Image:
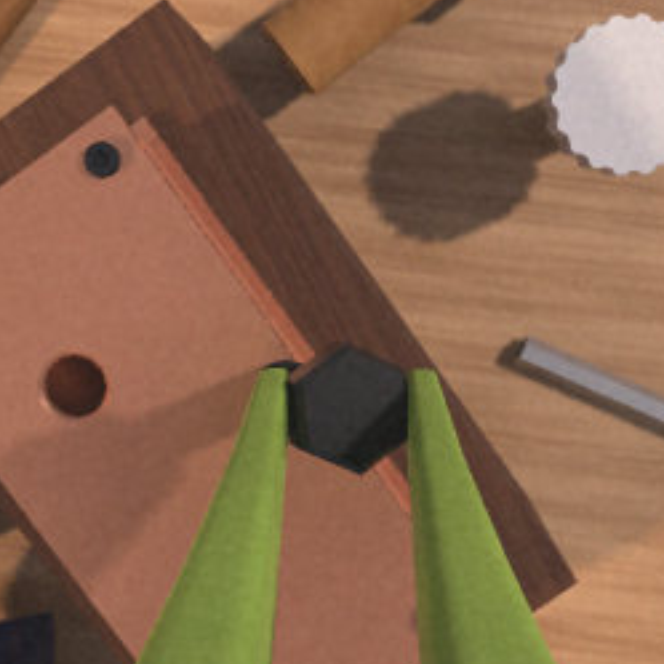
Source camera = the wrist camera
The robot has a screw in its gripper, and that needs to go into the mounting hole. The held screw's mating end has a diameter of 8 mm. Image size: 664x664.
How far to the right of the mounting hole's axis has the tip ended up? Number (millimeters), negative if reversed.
30.6

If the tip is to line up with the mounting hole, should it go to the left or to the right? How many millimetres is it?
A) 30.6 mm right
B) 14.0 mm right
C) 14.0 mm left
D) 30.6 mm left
D
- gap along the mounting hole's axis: 2.2 mm
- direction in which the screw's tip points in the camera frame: [-0.24, 0.01, 0.97]

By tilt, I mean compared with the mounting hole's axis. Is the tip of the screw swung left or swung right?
It's swung left.

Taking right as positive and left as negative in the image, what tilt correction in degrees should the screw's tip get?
14°
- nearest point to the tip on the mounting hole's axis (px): [69, 390]
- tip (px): [281, 387]
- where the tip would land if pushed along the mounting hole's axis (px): [282, 384]
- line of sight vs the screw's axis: 11°
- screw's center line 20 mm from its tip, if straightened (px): [272, 415]
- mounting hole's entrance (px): [73, 387]

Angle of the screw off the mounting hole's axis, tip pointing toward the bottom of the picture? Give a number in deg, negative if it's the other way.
7
